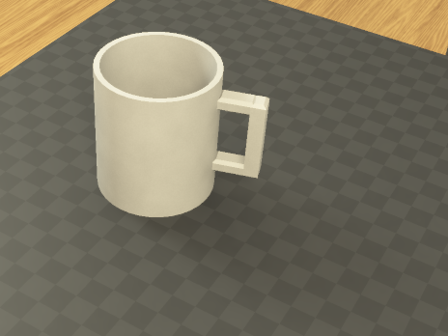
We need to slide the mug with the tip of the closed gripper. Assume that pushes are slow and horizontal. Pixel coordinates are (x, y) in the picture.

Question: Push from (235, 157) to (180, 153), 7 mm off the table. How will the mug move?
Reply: It slides, and turns counterclockwise by about 25° (seen from above).
